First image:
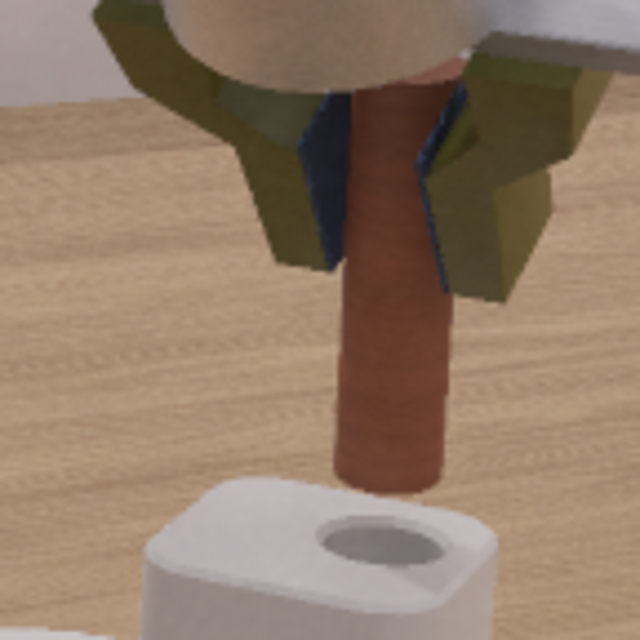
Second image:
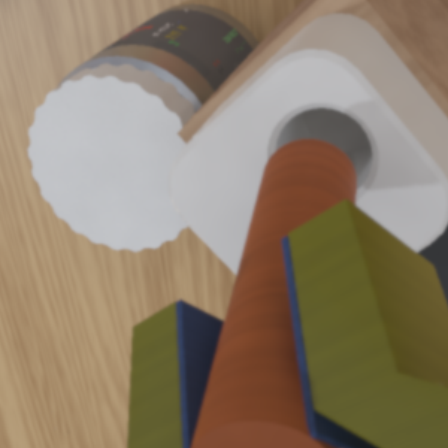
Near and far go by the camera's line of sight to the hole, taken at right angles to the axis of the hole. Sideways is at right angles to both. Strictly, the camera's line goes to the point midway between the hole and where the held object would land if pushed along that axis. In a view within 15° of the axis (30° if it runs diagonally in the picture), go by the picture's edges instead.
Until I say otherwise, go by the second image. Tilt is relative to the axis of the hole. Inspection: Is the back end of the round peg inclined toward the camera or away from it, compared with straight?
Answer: The back end is inclined 2.1° away from the camera.
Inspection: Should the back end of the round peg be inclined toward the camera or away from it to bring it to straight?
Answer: The back end should be inclined 2.1° toward the camera.
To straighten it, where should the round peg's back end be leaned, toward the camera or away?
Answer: It should be leaned toward the camera.
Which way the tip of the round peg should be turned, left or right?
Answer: It should be turned to the right.
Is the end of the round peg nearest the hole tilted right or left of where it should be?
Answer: left
